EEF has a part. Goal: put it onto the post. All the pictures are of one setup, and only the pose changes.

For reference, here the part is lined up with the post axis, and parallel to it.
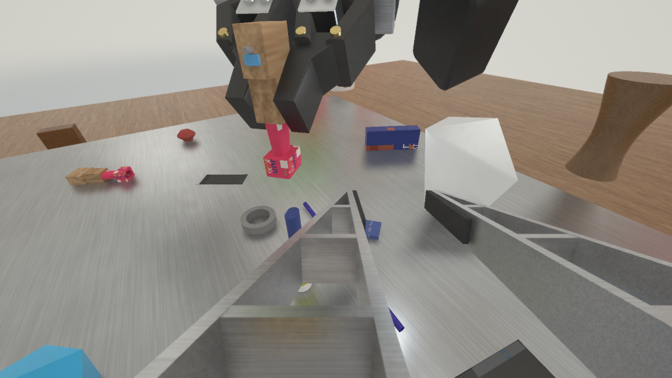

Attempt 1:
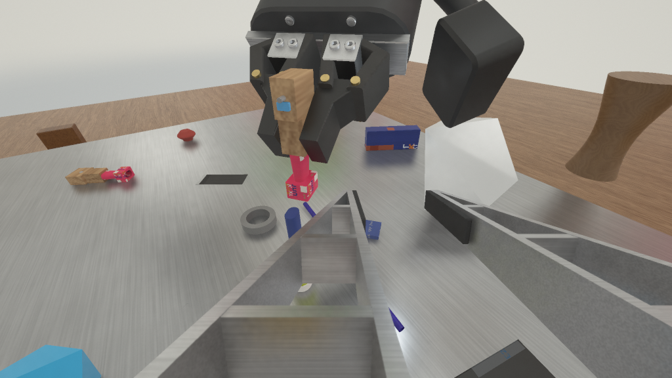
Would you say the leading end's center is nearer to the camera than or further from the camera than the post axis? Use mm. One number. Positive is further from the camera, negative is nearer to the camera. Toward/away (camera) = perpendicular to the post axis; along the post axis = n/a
5
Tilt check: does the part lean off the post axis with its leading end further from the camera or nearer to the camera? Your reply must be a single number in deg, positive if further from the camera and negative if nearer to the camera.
1
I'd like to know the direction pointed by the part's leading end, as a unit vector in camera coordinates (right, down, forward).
[0.00, 0.81, 0.59]
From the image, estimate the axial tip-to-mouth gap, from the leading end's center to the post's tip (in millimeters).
10

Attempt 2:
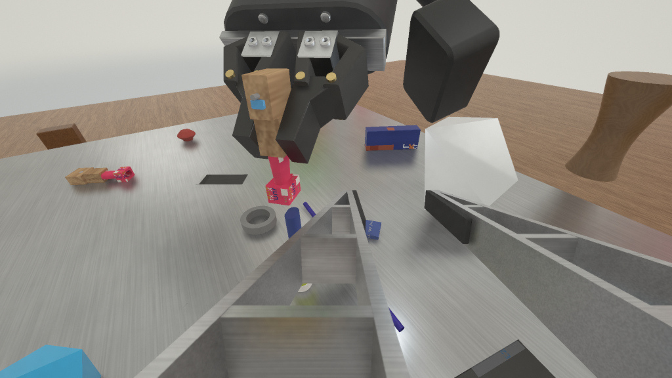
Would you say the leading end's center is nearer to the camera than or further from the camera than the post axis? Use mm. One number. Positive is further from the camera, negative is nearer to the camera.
1
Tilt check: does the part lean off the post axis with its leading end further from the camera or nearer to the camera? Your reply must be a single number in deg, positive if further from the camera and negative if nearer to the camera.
-3
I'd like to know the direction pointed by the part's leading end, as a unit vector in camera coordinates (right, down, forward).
[0.02, 0.84, 0.54]
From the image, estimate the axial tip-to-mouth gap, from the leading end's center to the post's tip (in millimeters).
12

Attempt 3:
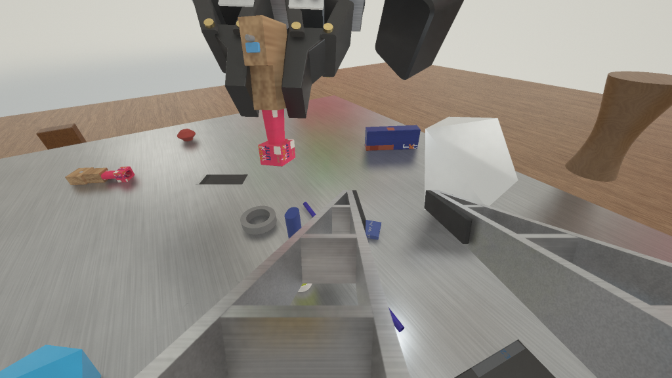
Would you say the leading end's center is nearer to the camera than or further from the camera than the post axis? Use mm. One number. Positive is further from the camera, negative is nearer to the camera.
9
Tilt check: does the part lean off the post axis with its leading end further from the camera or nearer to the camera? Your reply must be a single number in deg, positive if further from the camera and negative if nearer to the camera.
-11
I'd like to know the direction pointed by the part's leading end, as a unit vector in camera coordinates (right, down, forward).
[0.01, 0.91, 0.42]
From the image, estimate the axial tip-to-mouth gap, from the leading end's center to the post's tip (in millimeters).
31

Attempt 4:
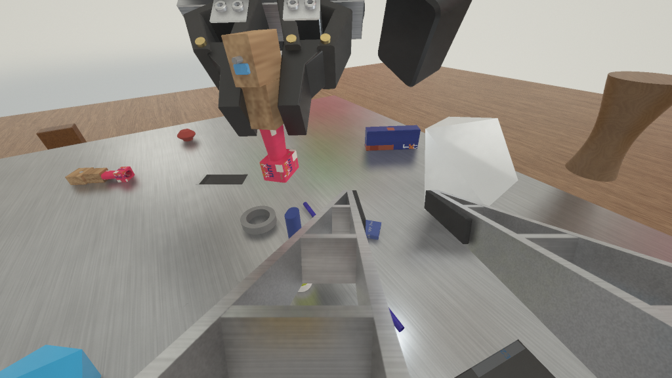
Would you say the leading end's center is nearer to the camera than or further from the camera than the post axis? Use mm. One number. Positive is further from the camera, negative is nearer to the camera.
2
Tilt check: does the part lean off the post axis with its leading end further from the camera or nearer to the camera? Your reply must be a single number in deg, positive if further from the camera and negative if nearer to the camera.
-1
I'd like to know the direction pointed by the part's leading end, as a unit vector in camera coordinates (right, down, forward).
[0.07, 0.81, 0.58]
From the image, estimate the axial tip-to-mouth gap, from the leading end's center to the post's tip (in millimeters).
27

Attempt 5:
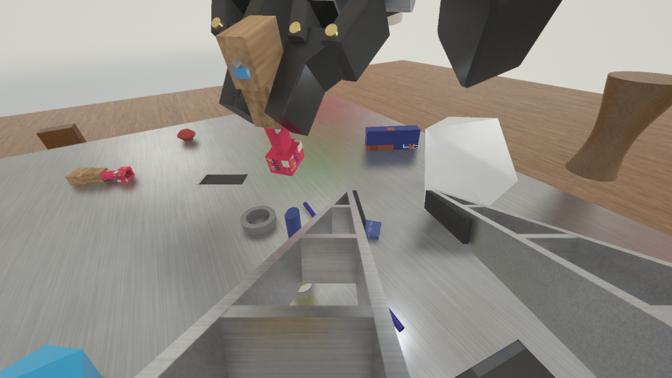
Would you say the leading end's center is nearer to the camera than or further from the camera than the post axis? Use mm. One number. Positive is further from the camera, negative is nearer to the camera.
4
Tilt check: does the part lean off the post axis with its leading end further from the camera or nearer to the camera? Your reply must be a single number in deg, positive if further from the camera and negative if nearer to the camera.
12
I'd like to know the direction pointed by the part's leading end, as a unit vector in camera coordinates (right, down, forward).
[0.08, 0.65, 0.75]
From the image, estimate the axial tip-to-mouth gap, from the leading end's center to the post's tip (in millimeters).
31

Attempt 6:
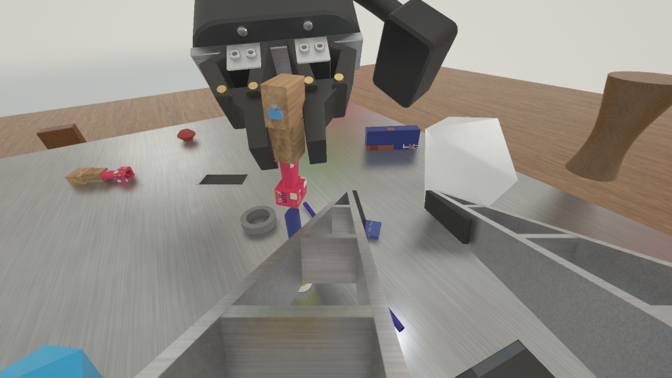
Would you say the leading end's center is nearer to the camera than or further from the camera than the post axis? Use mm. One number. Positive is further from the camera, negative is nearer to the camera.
3
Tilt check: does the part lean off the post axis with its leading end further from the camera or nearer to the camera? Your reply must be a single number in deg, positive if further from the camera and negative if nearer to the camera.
2
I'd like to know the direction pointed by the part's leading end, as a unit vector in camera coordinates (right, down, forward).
[-0.05, 0.80, 0.60]
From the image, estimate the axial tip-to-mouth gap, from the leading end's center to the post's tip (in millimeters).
9
